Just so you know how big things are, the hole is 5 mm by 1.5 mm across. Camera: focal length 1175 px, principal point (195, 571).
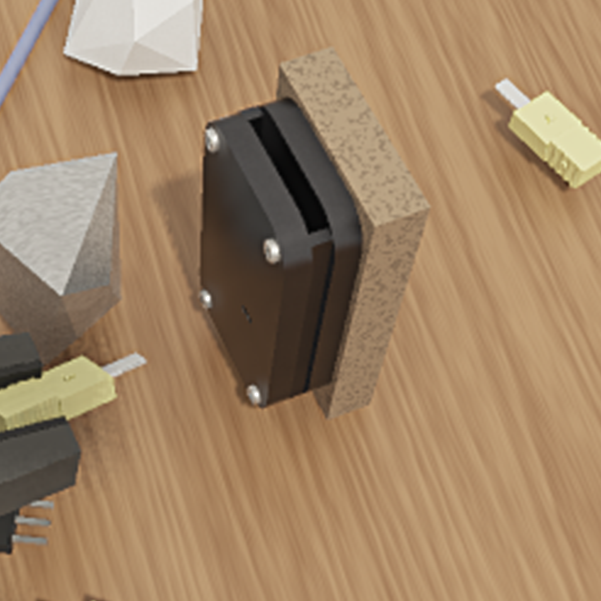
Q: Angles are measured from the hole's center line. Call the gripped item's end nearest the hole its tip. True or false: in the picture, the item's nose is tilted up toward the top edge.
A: True
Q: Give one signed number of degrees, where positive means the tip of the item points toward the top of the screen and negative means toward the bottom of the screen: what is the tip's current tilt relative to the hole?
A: 4
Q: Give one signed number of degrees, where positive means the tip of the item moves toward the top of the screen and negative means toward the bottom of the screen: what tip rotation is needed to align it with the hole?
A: -4
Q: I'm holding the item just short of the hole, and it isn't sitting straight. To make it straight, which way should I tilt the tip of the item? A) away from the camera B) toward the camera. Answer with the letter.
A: B
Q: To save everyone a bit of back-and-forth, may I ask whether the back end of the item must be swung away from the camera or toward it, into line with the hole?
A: Away
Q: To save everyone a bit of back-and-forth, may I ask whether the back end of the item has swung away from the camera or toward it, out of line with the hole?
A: Toward
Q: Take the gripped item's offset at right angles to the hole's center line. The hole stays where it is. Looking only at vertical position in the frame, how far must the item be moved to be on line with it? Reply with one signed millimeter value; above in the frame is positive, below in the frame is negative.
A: +1 mm
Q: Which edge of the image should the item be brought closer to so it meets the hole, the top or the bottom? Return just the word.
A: top
